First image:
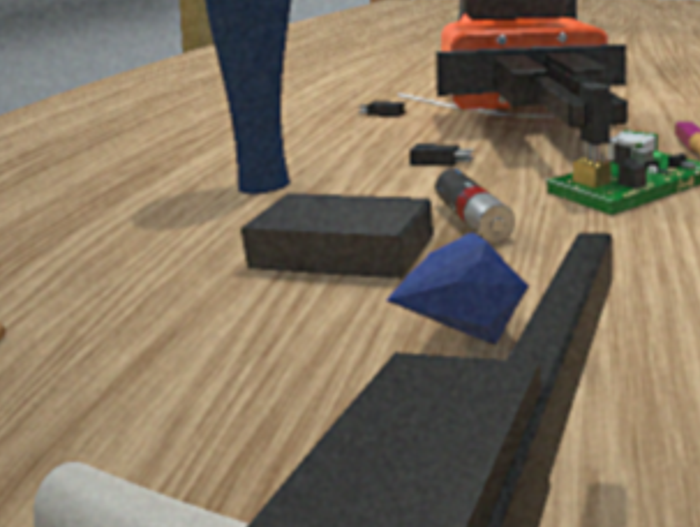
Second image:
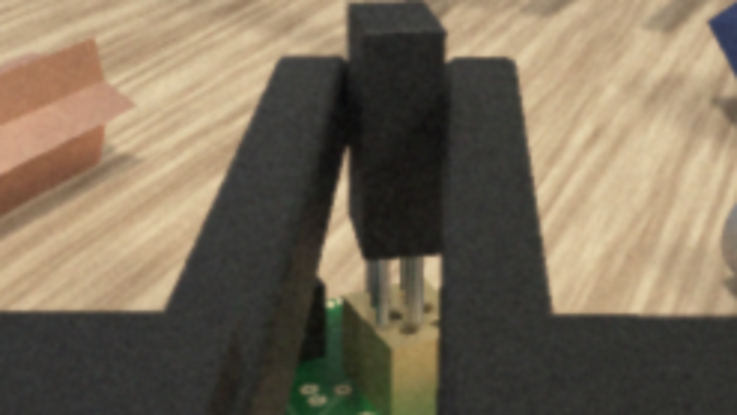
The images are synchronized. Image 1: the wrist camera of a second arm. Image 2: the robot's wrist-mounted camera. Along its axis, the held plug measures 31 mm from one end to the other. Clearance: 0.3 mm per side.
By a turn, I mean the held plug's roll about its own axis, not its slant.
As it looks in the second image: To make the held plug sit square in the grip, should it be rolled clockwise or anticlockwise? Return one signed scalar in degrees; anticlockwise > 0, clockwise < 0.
-11
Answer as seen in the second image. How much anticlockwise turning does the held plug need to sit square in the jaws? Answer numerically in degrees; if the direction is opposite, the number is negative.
-11
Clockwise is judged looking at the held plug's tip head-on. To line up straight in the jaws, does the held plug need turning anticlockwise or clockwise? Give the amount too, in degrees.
11° anticlockwise
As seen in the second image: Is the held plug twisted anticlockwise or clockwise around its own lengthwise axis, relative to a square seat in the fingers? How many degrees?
11° anticlockwise
